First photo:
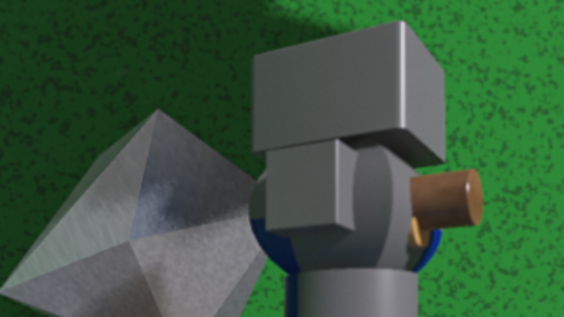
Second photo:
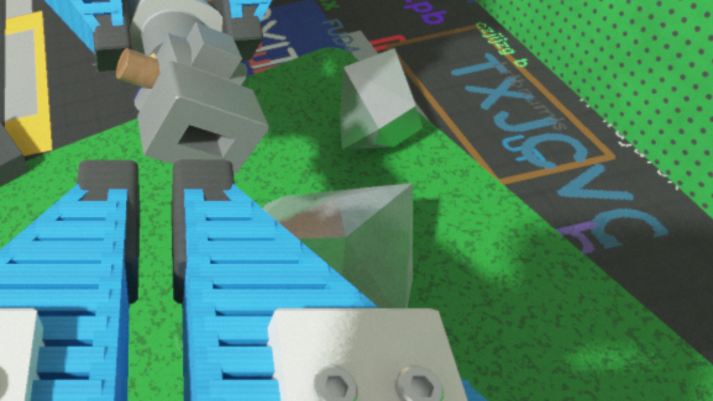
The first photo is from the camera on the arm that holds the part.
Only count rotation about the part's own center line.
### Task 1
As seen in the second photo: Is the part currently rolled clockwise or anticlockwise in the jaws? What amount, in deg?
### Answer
26° clockwise
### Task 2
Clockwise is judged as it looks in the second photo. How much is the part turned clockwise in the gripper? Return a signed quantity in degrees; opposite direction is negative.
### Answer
26
